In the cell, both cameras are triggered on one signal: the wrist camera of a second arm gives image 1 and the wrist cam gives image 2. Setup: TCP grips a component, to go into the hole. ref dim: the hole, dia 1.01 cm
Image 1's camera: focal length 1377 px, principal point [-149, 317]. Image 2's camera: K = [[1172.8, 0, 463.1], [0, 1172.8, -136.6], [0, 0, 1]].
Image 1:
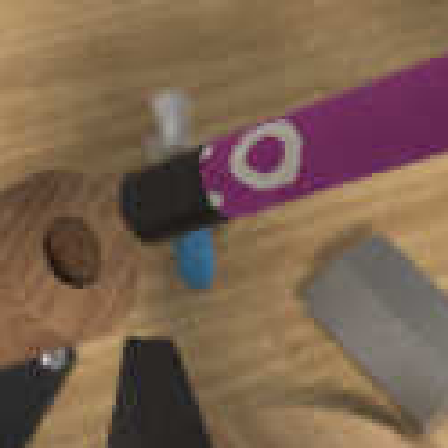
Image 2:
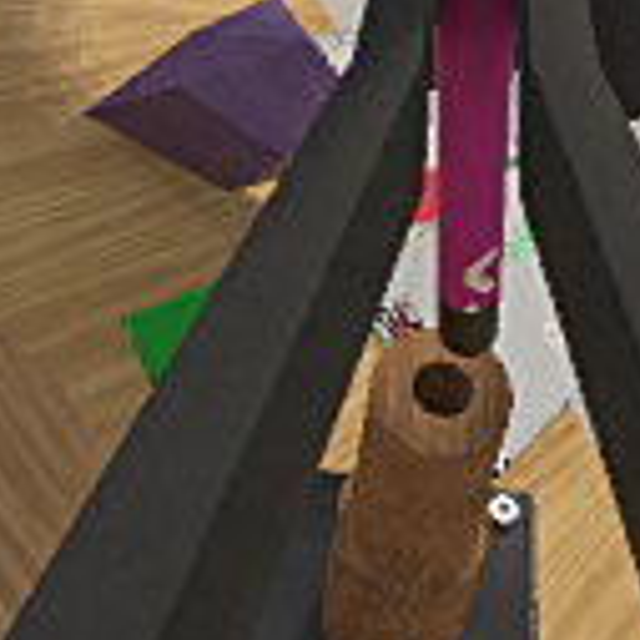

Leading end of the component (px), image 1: [138, 209]
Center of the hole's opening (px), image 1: [73, 251]
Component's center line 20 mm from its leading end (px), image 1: [276, 161]
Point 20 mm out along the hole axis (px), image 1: [176, 208]
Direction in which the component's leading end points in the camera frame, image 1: [-0.62, 0.21, 0.75]
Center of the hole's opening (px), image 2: [442, 388]
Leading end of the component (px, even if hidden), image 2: [467, 332]
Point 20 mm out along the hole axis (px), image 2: [460, 308]
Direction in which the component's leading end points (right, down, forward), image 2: [-0.01, 0.80, 0.60]
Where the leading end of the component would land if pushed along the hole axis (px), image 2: [453, 390]
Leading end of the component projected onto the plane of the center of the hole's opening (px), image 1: [64, 241]

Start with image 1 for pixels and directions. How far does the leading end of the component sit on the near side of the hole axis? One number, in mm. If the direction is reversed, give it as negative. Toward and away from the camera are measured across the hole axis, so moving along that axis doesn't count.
1

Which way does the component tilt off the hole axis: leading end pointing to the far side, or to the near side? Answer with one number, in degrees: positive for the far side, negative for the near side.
-8

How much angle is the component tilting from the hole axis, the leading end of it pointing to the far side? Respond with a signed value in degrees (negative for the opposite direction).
-8

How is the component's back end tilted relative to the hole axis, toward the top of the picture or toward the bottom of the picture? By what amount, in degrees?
4° down

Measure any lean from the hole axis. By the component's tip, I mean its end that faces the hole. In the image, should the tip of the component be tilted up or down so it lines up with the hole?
down
